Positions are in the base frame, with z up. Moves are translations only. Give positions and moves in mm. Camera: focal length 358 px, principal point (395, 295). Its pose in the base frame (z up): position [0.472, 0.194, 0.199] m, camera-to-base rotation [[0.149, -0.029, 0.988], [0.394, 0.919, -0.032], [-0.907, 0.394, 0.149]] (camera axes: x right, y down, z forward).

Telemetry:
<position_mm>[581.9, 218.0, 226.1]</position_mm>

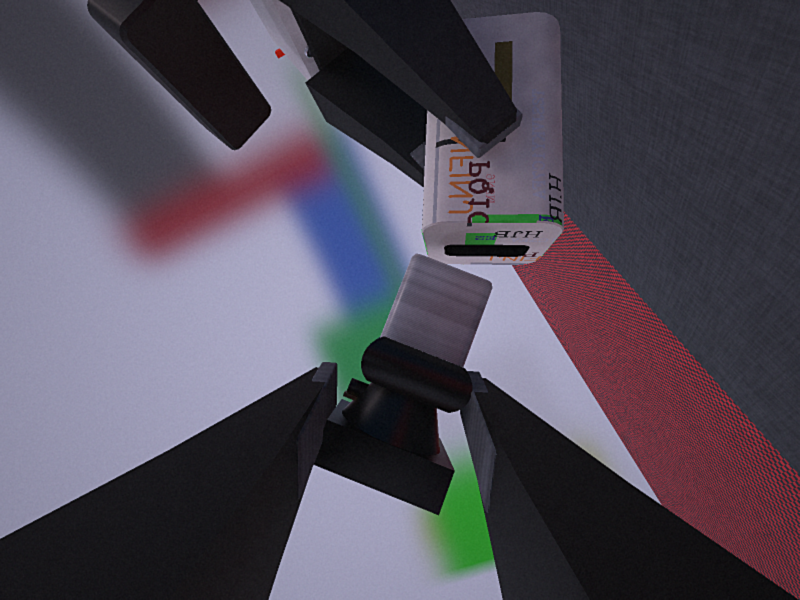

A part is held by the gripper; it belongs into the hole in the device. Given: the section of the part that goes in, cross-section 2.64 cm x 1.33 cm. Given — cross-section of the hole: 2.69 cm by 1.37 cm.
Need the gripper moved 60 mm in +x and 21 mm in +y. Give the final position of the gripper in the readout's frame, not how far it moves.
[641.9, 239.0, 226.1]
